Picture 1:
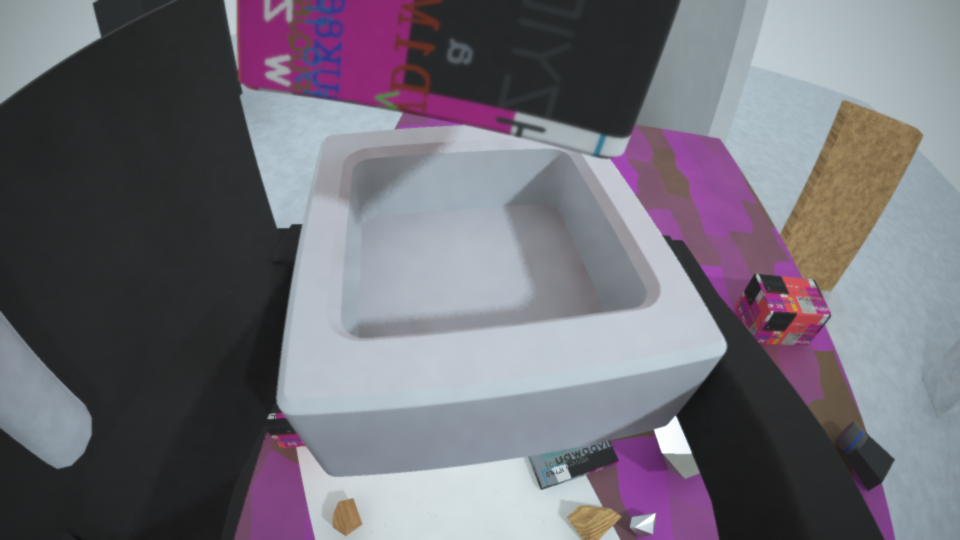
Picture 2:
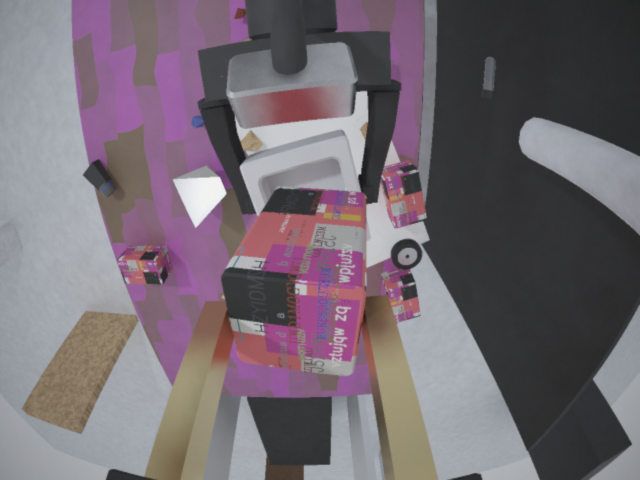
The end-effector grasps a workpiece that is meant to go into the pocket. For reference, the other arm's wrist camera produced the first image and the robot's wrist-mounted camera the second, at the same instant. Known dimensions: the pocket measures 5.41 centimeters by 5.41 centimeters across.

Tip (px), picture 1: (452, 59)
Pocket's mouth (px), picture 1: (480, 211)
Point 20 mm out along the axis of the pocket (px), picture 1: (485, 121)
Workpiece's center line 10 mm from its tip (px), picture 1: (462, 4)
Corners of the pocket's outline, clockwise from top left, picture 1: (352, 153), (566, 141), (658, 298), (337, 332)
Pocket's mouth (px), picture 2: (308, 205)
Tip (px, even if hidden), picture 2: (319, 228)
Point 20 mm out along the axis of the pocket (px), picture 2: (308, 217)
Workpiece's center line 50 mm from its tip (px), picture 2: (305, 280)
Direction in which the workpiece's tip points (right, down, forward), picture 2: [0.12, -0.52, 0.85]
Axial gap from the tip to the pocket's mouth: 29.9 mm
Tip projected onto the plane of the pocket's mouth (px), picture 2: (318, 209)
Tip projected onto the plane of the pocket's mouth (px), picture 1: (451, 198)
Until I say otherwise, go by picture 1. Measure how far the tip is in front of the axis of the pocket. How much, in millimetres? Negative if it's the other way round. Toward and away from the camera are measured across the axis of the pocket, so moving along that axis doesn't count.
-4.0
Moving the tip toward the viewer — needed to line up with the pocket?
Yes
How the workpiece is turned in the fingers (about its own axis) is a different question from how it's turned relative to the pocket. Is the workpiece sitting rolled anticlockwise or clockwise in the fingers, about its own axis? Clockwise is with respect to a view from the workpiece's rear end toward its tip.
Clockwise
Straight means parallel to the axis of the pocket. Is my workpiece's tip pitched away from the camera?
No.
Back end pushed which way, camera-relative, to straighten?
Toward the camera.
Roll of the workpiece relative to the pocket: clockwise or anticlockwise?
Clockwise
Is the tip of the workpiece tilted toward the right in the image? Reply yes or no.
no
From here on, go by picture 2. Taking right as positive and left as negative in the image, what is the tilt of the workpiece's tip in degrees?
8°
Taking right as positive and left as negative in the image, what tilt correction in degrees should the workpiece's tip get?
-8°
